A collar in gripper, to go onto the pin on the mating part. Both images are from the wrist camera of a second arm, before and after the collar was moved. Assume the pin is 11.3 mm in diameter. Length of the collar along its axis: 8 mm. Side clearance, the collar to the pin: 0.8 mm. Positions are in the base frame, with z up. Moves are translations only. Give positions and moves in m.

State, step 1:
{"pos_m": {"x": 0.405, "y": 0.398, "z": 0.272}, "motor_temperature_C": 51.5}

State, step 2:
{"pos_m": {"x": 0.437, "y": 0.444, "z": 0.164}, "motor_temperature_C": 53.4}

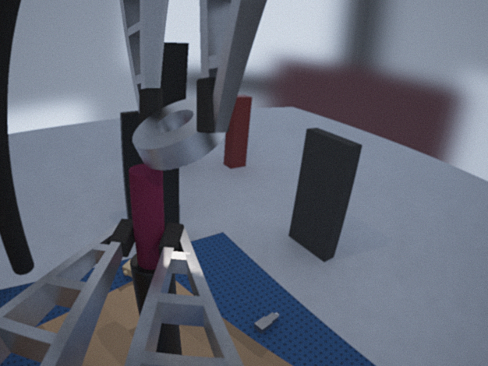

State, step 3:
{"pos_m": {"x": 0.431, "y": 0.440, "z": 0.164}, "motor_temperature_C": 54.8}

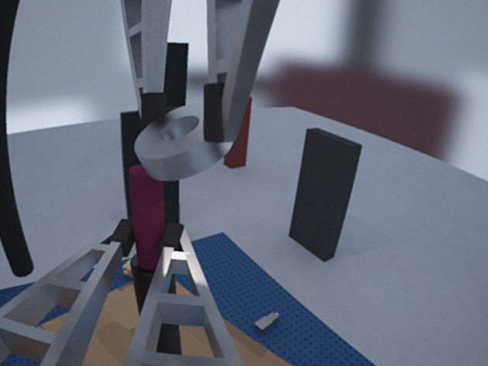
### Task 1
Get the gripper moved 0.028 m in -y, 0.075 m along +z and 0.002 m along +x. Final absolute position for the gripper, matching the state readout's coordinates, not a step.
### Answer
{"x": 0.433, "y": 0.412, "z": 0.239}
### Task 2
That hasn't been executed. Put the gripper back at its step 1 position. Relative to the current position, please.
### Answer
{"x": -0.026, "y": -0.042, "z": 0.108}
